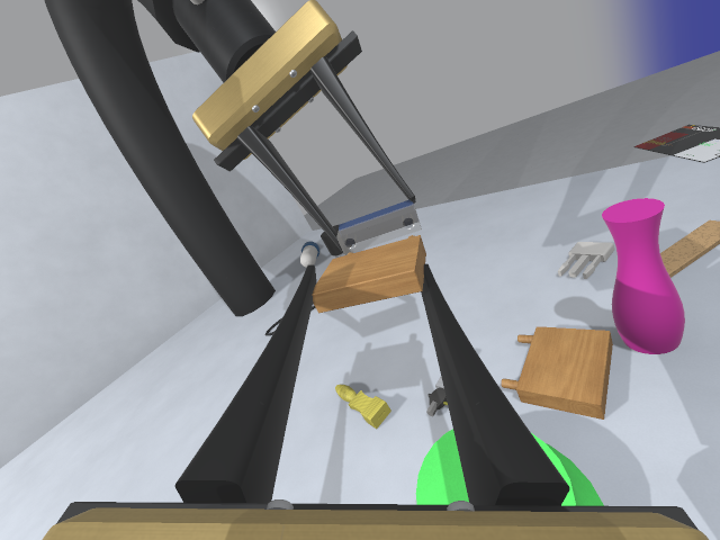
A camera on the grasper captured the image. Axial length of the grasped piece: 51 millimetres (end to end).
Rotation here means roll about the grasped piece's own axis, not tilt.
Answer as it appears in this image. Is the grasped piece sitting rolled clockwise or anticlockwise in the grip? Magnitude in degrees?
21° anticlockwise

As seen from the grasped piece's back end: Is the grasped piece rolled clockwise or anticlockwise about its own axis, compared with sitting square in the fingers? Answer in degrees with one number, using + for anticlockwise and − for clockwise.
21
